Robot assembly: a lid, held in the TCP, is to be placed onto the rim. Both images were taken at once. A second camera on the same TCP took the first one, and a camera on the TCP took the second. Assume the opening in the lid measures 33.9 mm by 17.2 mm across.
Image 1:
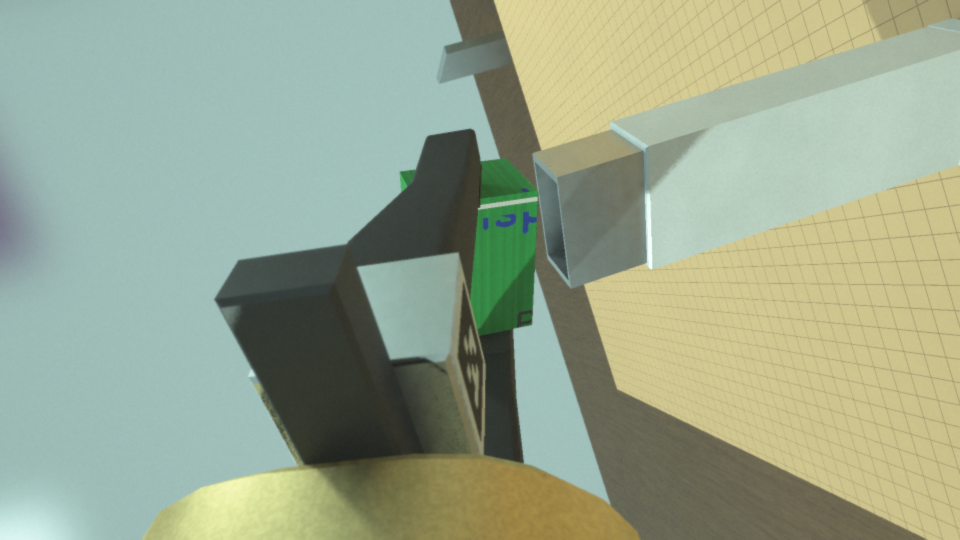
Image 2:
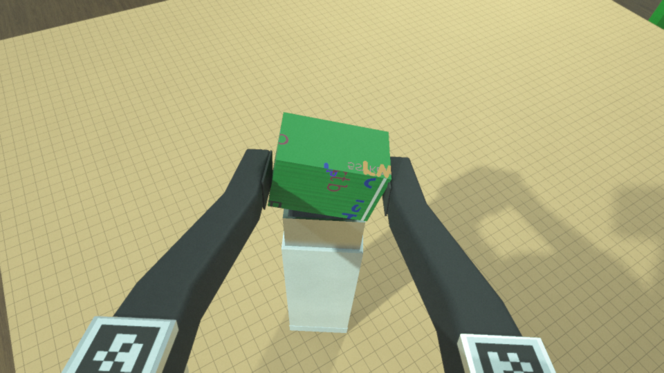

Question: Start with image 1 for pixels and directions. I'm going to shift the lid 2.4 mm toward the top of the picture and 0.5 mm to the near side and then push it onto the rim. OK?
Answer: No. Swing the lid's tail end 8 deg toward the bottom of the picture and 7 deg to the far side, pivoting on its leading end. Then make that move, and push it straight on.
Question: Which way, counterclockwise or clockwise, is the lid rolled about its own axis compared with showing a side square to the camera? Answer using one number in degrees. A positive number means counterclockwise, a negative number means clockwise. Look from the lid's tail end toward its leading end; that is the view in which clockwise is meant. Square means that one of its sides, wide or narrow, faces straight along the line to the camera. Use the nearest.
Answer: -31
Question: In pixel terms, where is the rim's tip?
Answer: [551, 222]
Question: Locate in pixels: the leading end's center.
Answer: [519, 242]
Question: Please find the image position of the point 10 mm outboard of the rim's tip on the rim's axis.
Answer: [516, 233]
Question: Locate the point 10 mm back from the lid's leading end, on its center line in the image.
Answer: [483, 248]
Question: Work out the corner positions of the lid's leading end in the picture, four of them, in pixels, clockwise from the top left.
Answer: [506, 157], [539, 190], [532, 324], [504, 282]
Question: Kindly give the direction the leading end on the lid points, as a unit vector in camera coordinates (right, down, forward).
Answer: [0.95, -0.17, 0.26]
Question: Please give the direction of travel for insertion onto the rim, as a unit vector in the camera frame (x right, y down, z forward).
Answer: [0.94, -0.31, 0.14]
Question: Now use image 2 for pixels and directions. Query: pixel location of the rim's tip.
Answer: [324, 203]
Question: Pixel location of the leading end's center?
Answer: [319, 191]
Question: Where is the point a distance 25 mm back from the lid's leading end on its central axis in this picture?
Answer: [334, 150]
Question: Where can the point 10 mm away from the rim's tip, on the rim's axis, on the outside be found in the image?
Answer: [325, 189]
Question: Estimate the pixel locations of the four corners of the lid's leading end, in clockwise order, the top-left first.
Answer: [274, 161], [366, 177], [366, 221], [267, 206]
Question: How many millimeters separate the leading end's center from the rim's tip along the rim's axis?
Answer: 9.6 mm
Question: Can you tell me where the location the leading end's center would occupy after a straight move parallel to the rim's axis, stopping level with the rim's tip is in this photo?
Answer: [319, 204]
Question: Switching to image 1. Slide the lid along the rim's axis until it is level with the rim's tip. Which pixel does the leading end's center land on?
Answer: [554, 231]
